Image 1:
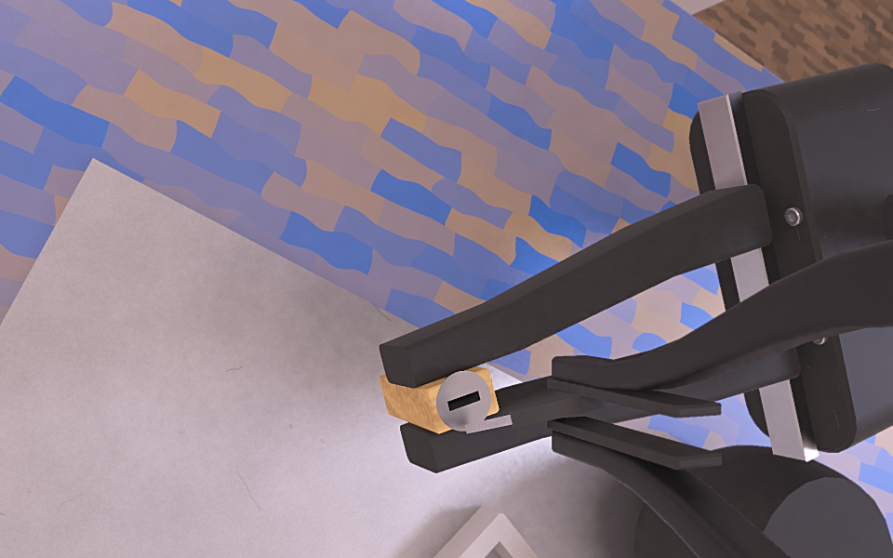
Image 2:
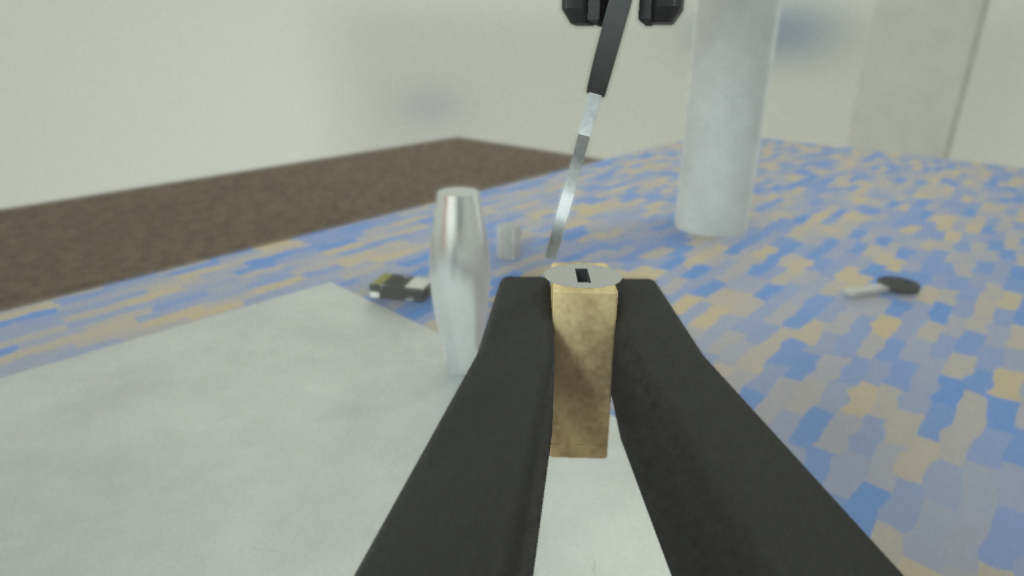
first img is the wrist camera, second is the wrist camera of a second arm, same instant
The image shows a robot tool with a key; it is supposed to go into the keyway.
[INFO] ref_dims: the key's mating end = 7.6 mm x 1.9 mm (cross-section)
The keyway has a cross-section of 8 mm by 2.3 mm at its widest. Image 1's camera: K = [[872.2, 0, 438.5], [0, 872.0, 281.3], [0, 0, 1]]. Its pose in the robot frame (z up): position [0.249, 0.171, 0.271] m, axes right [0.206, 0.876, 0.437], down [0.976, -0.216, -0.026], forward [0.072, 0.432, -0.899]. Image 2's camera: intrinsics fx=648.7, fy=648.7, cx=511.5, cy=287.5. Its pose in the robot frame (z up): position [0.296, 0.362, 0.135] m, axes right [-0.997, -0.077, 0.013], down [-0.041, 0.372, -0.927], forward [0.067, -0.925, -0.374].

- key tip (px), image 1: x=474, y=427
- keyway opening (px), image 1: x=463, y=400
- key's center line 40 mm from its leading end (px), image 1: x=572, y=406
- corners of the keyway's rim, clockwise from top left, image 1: x=447, y=401, x=478, y=390, x=480, y=400, x=449, y=411
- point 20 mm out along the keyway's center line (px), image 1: x=505, y=412
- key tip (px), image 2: x=551, y=256
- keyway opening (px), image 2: x=582, y=275
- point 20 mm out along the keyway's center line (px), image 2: x=588, y=160
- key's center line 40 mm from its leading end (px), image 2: x=618, y=13
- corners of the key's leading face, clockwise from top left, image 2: x=546, y=252, x=557, y=255, x=555, y=260, x=544, y=257
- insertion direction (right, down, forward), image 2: [-0.01, 0.94, 0.33]
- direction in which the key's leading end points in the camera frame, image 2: [-0.23, 0.88, 0.41]
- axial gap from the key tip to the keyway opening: 0.33 cm
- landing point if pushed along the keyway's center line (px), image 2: x=550, y=274
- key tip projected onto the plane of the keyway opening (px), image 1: x=468, y=425
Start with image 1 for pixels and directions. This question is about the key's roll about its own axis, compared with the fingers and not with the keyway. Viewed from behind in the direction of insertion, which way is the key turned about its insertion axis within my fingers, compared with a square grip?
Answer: Anticlockwise
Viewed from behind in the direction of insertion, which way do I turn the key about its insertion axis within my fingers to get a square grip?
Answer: Clockwise
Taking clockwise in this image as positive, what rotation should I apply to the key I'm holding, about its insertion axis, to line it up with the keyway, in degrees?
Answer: -7°
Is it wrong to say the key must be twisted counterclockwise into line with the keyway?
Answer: No
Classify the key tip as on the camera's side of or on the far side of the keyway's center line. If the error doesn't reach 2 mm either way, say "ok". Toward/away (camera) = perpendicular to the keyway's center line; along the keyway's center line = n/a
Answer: far side
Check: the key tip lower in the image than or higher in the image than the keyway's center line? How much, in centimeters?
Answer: lower, 0.49 cm
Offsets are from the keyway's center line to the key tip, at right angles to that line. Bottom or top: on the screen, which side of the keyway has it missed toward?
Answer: bottom
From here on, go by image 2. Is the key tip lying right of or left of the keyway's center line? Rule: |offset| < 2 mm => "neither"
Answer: left
